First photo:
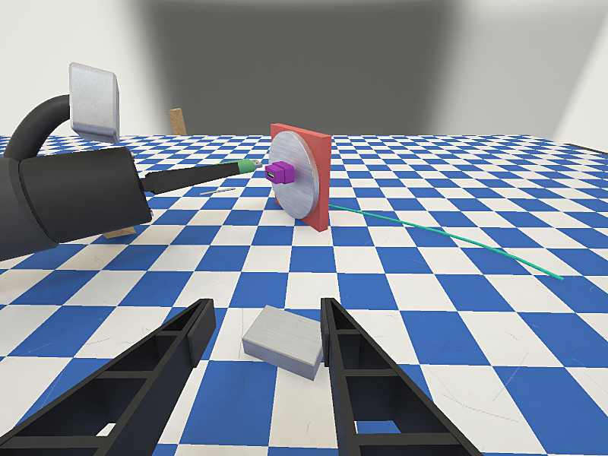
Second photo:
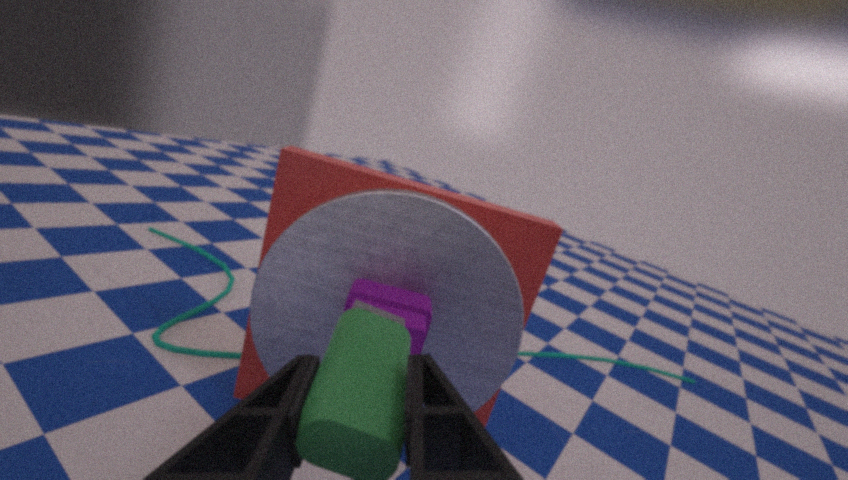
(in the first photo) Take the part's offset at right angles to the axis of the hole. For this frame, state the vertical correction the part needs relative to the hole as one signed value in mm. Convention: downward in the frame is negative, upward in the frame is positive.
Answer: -13.3 mm
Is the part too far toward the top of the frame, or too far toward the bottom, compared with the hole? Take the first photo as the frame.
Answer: Too far toward the top
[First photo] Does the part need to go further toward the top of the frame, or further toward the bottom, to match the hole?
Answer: Further toward the bottom
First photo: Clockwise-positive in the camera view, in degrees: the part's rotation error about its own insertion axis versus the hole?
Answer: 8°
